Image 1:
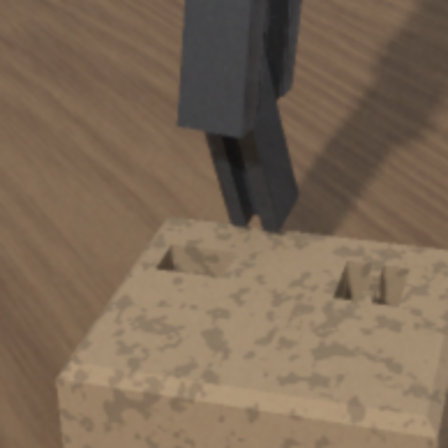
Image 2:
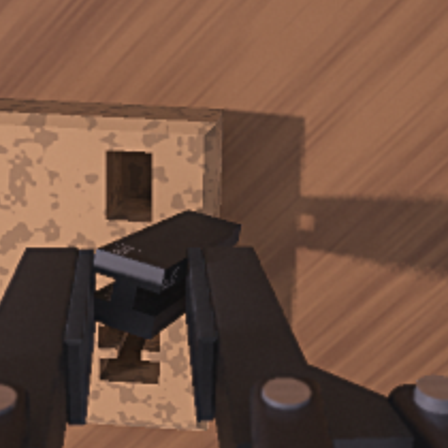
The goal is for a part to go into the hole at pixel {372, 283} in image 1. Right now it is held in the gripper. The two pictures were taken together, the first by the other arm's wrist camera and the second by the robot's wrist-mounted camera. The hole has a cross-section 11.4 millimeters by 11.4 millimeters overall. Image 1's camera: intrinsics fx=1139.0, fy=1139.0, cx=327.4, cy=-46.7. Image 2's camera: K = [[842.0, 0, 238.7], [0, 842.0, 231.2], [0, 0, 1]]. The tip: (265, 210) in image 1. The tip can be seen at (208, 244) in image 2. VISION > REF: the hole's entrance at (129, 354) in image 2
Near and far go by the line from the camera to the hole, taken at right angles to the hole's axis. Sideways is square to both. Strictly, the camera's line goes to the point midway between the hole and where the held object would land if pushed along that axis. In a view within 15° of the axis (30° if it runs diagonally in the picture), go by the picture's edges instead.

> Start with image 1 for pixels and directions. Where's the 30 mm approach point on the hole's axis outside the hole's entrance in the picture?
(372, 127)

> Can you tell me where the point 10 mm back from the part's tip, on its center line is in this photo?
(254, 170)

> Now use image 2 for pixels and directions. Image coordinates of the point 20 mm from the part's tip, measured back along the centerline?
(165, 269)

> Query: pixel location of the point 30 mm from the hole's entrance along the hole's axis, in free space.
(92, 441)

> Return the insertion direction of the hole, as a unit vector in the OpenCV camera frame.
[0.06, -0.30, 0.95]

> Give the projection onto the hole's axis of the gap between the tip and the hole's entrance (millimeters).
2.9

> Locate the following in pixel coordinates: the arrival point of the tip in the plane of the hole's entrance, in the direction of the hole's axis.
(210, 239)

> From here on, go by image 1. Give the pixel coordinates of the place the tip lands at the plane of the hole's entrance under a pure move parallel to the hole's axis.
(265, 223)

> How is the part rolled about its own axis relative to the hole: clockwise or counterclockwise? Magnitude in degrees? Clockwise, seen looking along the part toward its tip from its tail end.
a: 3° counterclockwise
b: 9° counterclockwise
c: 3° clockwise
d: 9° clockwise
d

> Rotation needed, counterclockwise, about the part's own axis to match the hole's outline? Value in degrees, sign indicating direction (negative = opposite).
9

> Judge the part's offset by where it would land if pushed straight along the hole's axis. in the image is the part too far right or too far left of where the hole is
too far left

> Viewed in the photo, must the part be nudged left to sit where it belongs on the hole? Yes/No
No

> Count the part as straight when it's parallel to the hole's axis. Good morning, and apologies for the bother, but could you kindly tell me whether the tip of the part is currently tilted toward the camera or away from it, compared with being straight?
Away

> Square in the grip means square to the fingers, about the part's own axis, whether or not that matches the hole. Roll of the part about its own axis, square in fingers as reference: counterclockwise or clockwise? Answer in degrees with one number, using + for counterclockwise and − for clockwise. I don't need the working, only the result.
-12

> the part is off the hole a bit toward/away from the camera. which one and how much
away, 19.8 mm

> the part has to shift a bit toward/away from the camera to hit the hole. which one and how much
toward, 19.8 mm

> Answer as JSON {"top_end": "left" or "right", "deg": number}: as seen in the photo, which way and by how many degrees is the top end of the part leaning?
{"top_end": "left", "deg": 9}

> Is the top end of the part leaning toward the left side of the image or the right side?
Left side

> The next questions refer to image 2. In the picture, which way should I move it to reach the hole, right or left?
left

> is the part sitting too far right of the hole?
yes

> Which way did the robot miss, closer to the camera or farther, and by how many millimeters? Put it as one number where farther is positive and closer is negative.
-26.7 mm
